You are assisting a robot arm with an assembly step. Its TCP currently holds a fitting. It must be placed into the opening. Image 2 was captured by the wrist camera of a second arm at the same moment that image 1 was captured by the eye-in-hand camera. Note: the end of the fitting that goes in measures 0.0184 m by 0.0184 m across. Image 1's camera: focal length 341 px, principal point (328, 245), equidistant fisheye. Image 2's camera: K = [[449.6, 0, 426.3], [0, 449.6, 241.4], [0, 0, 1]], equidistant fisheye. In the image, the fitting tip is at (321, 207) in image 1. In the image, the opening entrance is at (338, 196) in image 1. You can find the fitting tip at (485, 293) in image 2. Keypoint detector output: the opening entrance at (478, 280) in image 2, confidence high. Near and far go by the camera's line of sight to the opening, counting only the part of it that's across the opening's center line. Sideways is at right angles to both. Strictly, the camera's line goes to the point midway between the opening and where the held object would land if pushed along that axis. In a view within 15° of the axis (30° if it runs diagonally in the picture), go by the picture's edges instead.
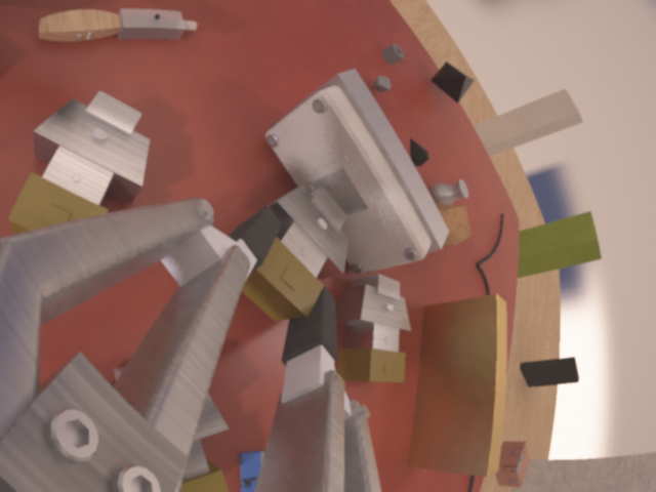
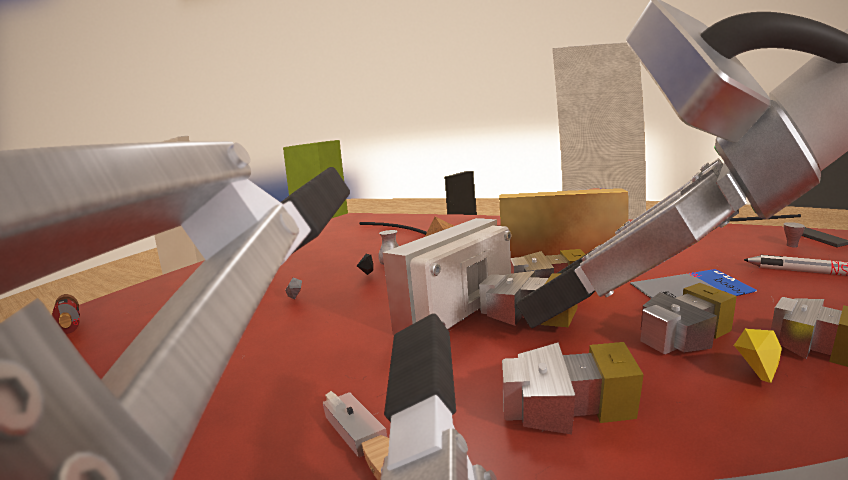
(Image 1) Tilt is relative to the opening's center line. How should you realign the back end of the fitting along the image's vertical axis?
Tilt it up
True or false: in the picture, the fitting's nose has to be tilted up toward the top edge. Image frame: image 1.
False
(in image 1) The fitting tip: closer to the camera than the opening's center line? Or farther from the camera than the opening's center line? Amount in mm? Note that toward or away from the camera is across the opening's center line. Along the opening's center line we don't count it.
Farther, 8 mm
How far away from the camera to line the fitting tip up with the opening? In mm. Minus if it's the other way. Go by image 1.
-8
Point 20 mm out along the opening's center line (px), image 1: (315, 218)
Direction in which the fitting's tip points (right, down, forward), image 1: [0.38, -0.69, 0.61]
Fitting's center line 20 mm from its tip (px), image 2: (517, 296)
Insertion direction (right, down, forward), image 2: [-0.77, -0.08, 0.63]
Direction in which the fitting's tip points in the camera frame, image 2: [-0.87, -0.03, 0.48]
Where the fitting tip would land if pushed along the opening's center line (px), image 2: (479, 292)
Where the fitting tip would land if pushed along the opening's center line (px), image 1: (326, 202)
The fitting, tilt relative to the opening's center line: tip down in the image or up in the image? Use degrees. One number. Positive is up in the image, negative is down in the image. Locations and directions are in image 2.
-5
